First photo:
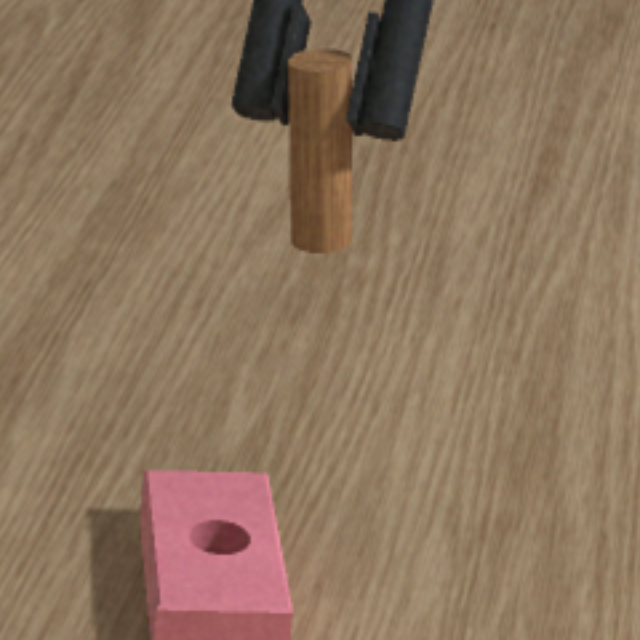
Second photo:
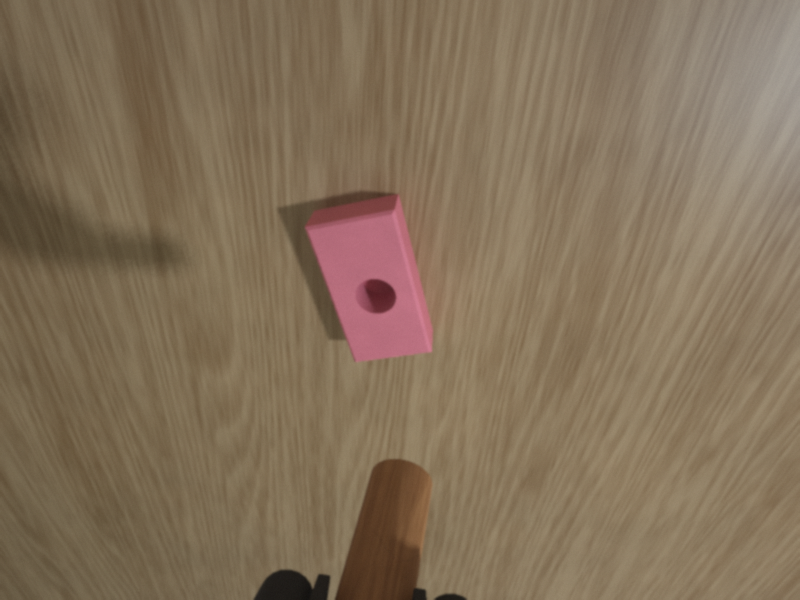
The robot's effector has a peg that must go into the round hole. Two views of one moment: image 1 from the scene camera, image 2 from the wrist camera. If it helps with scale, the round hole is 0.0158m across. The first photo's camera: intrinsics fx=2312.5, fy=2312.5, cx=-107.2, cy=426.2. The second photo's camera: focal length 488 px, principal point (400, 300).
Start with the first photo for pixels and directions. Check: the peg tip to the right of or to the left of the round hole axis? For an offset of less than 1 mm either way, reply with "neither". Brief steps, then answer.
Tip at (321, 240), round hole at (219, 537)
Gap along the axis ≈ 84.3 mm
Pushed straight in, it lands at (288, 537)
Its miss has a component of 68.5 px to the right
Scale that way ≈ 3.98 px/mm
Offset = 68.5 / 3.98 = 17.2 mm
Final answer: Right
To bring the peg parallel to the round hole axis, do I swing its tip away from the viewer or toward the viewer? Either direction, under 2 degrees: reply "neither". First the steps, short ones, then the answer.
If it were straight, the peg would be seen about 64° from end-on
It's seen about 65° from end-on
Its tail end leans 65 - 64 = 1° away from the viewer, so its tip points toward the viewer
Final answer: neither
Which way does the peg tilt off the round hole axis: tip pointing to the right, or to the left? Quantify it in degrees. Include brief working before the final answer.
Tip at (321, 240)
30 mm back along its center line: (320, 121)
If it were straight, that would be at (334, 122)
The difference has a component of 13.6 px to the left
At about 4.43 px/mm, that's 13.6 / 4.43 = 3.1 mm
Its tail end leans asin(3.1 / 30) = 6° that way, so its tip points to the right
Final answer: 6 degrees right
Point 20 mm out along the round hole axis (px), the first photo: (225, 470)
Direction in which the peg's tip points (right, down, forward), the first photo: [0.09, 0.87, 0.48]
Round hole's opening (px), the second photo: (375, 296)
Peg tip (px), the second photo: (401, 480)
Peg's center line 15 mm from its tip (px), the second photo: (387, 541)
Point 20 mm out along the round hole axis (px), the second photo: (368, 327)
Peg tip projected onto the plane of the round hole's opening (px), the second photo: (420, 287)
